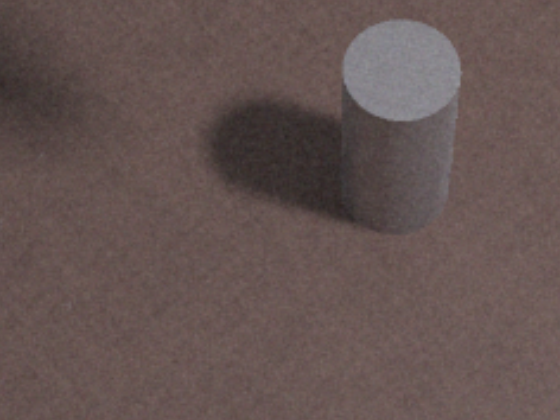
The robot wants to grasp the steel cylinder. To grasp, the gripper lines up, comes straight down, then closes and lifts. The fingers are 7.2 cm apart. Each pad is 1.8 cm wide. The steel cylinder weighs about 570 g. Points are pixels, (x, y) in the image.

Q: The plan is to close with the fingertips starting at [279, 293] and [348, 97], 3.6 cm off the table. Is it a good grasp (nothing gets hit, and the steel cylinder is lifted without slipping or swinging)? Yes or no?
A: No
